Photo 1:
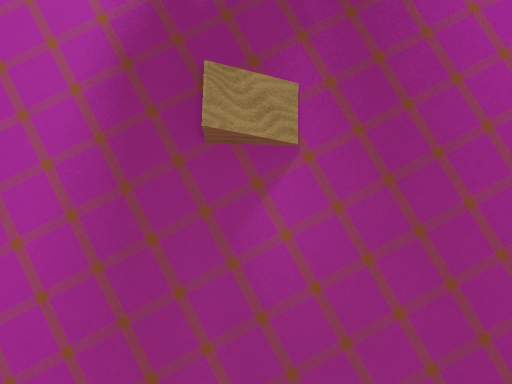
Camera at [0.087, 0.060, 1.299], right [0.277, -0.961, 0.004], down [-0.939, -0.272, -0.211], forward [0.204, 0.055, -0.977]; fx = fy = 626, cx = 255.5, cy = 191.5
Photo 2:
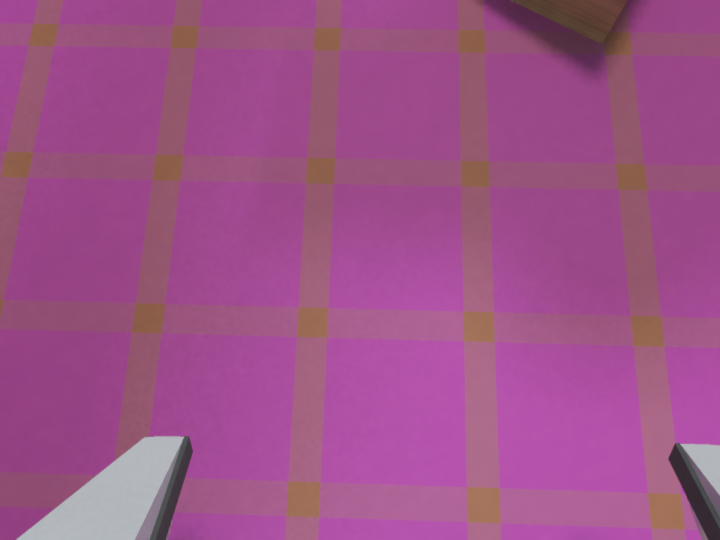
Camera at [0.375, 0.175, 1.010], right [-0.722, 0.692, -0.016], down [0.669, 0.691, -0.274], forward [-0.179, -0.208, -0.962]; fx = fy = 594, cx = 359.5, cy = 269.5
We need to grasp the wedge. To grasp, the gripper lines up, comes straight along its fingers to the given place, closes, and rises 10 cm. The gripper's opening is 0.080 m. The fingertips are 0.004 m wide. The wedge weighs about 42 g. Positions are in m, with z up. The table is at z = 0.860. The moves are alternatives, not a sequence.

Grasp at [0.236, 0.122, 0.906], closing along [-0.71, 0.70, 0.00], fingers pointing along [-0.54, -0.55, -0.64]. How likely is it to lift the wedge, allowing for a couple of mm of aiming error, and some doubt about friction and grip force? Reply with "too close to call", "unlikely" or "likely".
unlikely

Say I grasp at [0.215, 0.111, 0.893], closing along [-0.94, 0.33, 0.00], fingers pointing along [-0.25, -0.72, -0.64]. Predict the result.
It slips out of the fingers as they lift.
